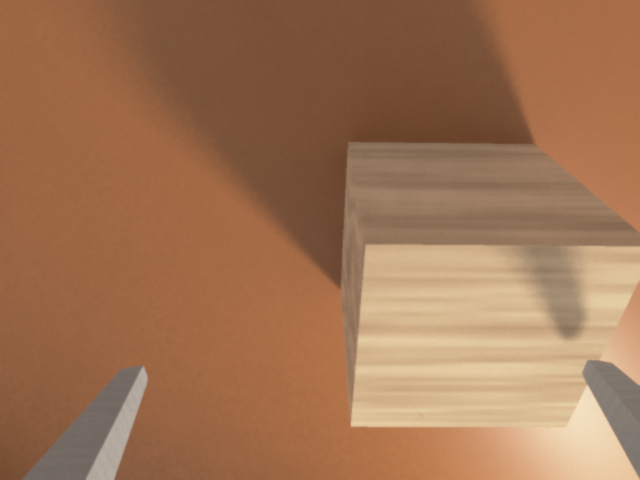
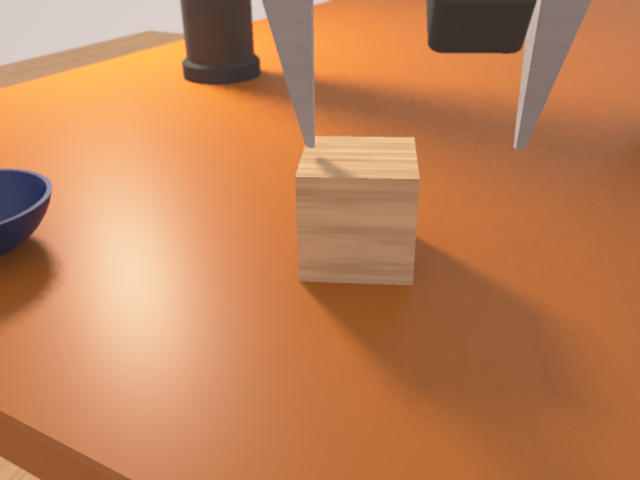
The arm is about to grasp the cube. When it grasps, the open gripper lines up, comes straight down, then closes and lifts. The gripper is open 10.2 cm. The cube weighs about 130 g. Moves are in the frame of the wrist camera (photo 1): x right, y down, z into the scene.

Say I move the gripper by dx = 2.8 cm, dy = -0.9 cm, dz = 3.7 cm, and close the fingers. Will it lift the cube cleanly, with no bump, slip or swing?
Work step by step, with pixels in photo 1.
Open fingertips: [279, 308] and [603, 304]
Their height above the table: 2.8 cm
Way in: clear.
The fingers overlap it by 3.2 cm from their tips.
Width at the pads: 5.9 cm
Once gripped, the pads press on it head-on.
Weight: about 130 g
Center of mass: [449, 275], 1.4 cm horizontally from the middle of where it's gripped
The pads can hold that.
Answer: Yes

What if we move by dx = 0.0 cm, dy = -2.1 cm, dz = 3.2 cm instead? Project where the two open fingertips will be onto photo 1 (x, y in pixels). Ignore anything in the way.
[186, 273] and [522, 268]

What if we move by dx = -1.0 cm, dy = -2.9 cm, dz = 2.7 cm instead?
[148, 245] and [497, 240]

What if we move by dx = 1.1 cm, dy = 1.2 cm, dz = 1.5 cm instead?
[211, 402] and [594, 397]

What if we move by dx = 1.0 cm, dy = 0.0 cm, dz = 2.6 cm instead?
[215, 345] and [565, 340]
